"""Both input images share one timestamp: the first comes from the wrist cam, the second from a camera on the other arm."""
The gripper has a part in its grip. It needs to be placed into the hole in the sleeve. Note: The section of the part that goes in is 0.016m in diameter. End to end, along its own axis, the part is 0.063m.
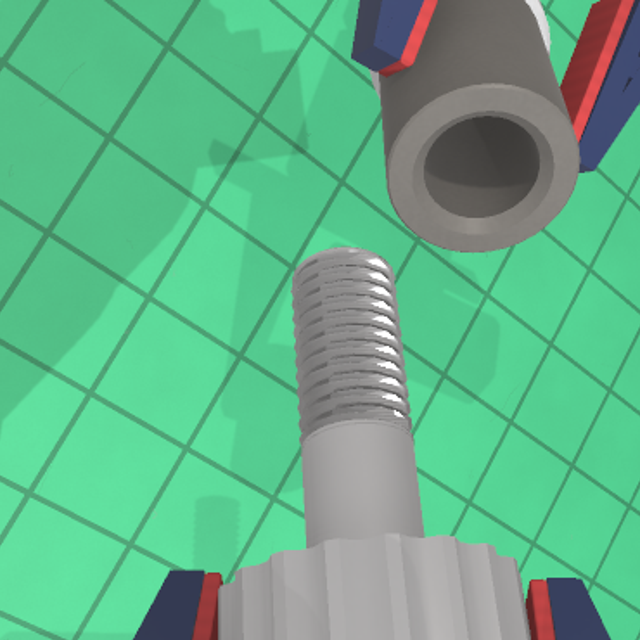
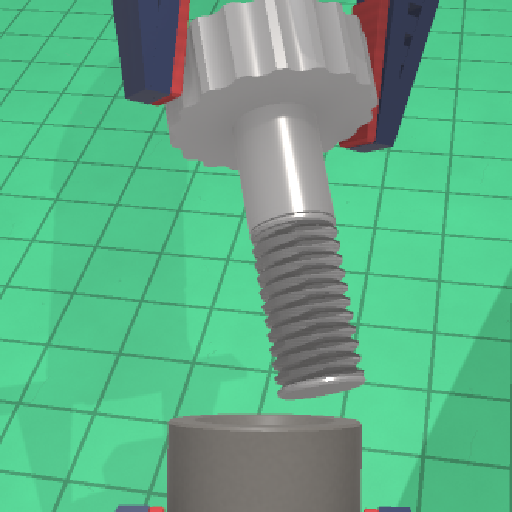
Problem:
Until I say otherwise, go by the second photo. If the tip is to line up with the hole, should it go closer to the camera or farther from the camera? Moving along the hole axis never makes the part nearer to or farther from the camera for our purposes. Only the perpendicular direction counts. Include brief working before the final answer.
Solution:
The second photo: tip at [321, 390], hole at [264, 419]
The first photo: tip at [342, 277], hole at [483, 176]
Let g be the gap along the axis, d the offset away from the second photo's camera, and s the offset to the right in the second photo
s ≈ 8.9 mm
In the second photo it looks 5.1 mm out along the axis: 1.0 g + 0.07 d = 5.1
In the first photo it looks -23.7 mm across the axis (right is positive): -0.74 d - 0.68 s = -23.7
Solving: g = 3.4 mm, d = 23.8 mm
=> Closer
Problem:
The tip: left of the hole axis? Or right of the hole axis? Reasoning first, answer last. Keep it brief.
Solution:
Tip at [321, 390], hole at [264, 419]
Gap along the axis ≈ 3.3 mm
Pushed straight in, it lands at [321, 410]
Its miss has a component of 56.3 px right
Scale that way ≈ 6.32 px/mm
Offset = 56.3 / 6.32 = 8.9 mm
=> Right
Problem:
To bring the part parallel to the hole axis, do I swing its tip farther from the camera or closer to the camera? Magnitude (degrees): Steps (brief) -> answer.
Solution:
If it were straight, the part would be seen about 88° from end-on
It's seen about 98° from end-on
Its back end leans 98 - 88 = 10° farther from the camera, so its tip points closer to the camera
=> Farther, 10°
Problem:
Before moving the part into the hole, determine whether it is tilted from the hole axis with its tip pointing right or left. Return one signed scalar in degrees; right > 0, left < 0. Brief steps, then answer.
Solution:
Tip at [321, 390]
50 mm back along its center line: [273, 122]
If it were straight, that would be at [324, 99]
The difference has a component of 51.2 px left
At about 5.66 px/mm, that's 51.2 / 5.66 = 9.0 mm
Its back end leans asin(9.0 / 50) = 10° that way, so its tip points right
=> 10
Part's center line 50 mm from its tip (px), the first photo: [370, 592]
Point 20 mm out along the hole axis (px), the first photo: [500, 262]
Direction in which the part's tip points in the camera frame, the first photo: [-0.09, -0.87, 0.48]
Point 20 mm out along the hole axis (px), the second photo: [266, 281]
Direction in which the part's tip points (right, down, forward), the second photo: [0.17, 0.97, -0.17]
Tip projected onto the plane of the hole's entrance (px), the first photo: [342, 263]
